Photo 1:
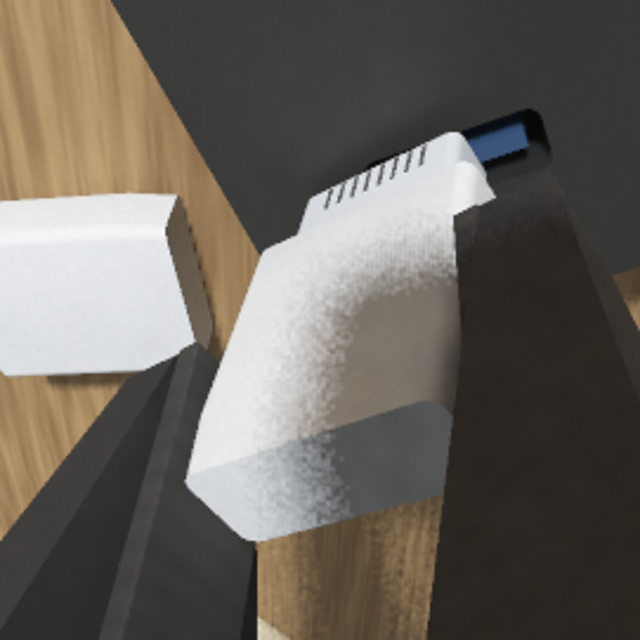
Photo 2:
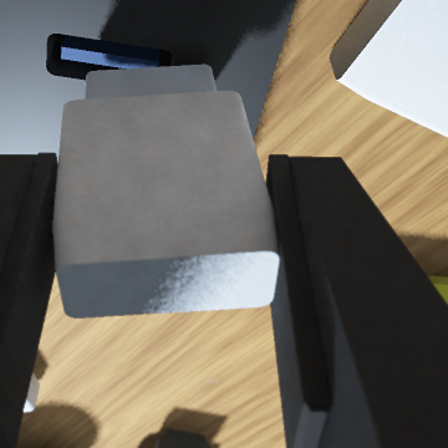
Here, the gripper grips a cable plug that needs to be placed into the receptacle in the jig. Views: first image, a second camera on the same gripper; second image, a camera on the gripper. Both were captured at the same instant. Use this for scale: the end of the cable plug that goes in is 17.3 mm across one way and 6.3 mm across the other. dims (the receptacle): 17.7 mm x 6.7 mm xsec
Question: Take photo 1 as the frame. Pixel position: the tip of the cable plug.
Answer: x=394, y=189
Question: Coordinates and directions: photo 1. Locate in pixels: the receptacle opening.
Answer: x=457, y=165
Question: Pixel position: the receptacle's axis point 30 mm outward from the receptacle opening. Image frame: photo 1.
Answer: x=473, y=377
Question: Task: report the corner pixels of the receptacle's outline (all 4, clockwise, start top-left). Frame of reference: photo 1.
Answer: x=359, y=166, x=537, y=104, x=556, y=164, x=384, y=220
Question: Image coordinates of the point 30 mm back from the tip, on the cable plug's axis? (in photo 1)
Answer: x=344, y=421
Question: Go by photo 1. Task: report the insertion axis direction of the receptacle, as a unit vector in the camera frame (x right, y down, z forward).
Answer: [0.06, -0.64, 0.76]
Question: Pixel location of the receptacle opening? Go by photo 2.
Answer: x=109, y=63
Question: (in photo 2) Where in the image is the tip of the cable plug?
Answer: x=149, y=86
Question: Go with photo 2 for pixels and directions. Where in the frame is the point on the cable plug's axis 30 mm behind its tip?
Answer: x=164, y=246
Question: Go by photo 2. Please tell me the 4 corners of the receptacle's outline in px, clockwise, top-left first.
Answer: x=47, y=31, x=175, y=51, x=167, y=92, x=45, y=74
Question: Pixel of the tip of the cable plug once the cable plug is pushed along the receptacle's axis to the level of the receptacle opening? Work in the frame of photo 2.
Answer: x=150, y=76
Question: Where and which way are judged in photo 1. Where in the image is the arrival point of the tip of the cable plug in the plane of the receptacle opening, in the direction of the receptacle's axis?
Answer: x=395, y=175
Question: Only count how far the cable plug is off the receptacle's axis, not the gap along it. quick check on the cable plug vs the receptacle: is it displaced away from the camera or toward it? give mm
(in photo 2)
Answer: away from the camera, 1.0 mm
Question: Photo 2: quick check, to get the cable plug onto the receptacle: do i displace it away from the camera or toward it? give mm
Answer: toward the camera, 1.0 mm
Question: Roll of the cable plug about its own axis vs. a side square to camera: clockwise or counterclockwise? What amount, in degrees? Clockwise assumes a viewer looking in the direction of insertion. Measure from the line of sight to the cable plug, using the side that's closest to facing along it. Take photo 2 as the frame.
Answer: clockwise, 2°
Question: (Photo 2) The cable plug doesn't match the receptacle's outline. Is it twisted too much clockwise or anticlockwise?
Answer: anticlockwise
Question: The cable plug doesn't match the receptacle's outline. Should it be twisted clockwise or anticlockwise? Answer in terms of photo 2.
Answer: clockwise
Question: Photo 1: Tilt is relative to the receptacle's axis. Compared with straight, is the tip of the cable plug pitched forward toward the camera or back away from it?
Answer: The tip is pitched forward toward the camera.
